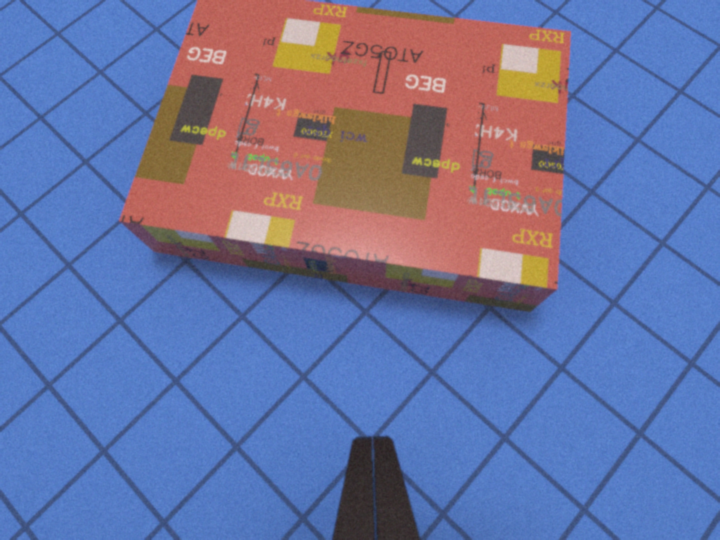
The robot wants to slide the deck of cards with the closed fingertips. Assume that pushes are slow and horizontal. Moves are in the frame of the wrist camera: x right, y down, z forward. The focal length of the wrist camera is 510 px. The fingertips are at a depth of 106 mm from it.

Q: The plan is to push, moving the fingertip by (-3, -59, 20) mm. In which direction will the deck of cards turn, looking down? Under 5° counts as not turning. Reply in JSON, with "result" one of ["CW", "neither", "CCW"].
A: {"result": "neither"}

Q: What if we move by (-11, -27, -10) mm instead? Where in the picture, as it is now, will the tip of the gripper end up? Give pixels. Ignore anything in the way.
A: (313, 321)

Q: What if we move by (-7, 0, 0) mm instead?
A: (339, 448)
